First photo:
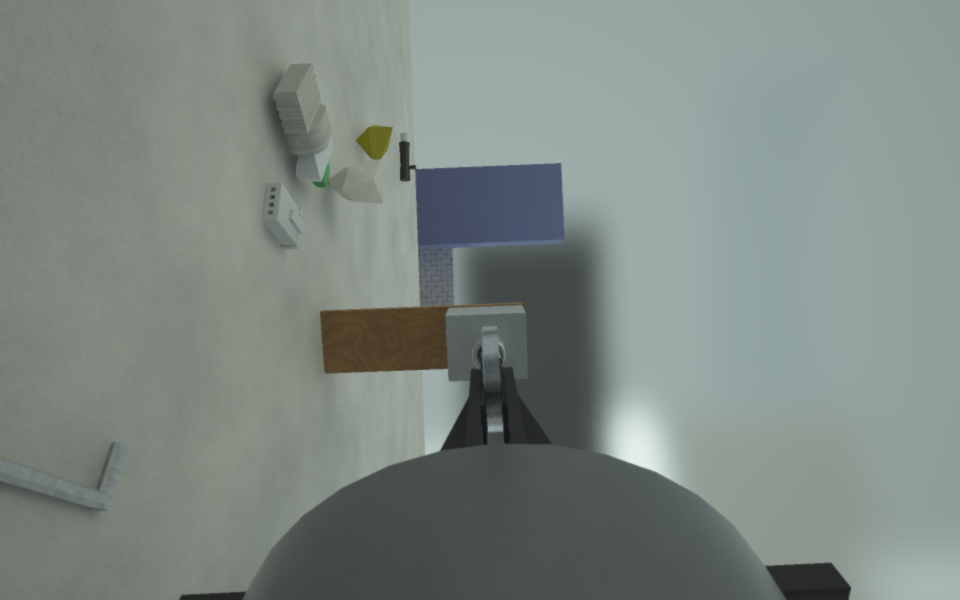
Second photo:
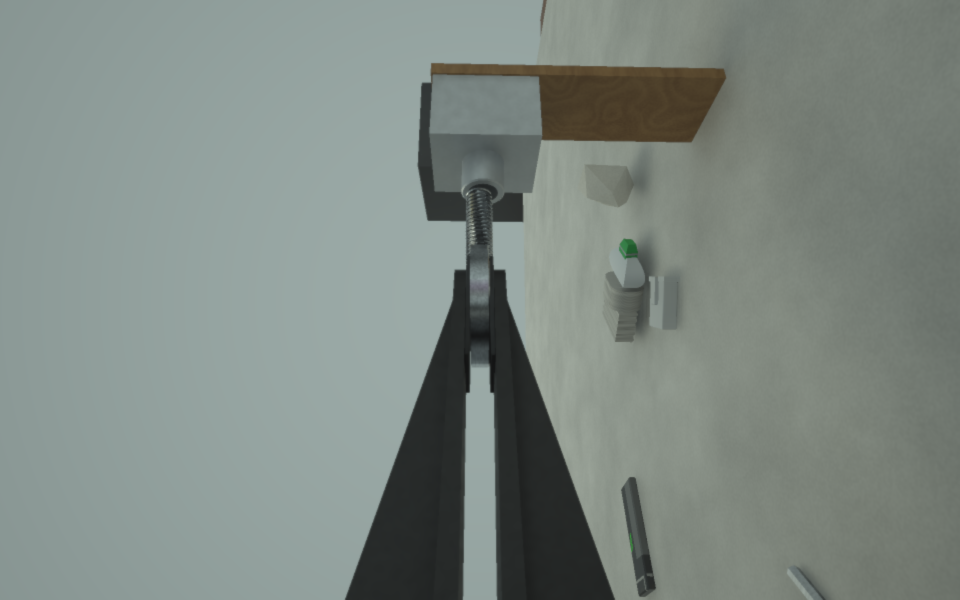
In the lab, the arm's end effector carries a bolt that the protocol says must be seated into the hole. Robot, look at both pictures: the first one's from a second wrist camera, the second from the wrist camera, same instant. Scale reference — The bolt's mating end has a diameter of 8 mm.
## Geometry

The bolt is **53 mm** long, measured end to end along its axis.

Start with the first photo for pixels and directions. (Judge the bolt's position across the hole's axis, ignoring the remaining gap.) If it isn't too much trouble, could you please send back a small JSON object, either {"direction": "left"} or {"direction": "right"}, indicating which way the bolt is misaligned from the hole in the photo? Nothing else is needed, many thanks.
{"direction": "right"}
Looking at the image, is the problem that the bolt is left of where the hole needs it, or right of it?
It's right of it.
